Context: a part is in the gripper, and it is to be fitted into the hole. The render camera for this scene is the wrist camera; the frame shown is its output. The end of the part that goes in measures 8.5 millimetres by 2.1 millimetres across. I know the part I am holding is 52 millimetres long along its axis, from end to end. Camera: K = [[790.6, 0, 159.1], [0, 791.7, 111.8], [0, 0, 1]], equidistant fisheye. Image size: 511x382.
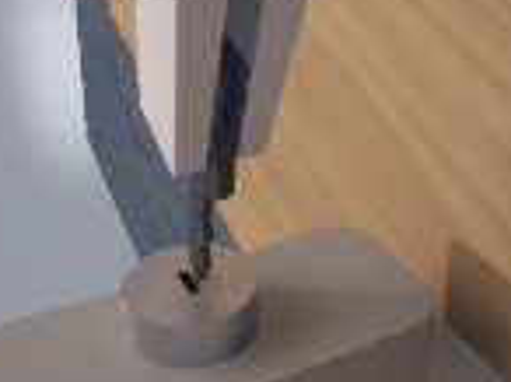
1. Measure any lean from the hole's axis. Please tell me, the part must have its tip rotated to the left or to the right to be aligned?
To the right.
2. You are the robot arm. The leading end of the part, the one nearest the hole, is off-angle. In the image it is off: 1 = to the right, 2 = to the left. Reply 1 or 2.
2
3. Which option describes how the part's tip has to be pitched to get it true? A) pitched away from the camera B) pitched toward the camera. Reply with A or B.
B
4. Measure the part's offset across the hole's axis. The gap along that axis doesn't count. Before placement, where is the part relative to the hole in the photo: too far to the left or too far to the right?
It's too far to the right.
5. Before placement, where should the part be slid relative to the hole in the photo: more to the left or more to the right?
It should be slid more to the left.
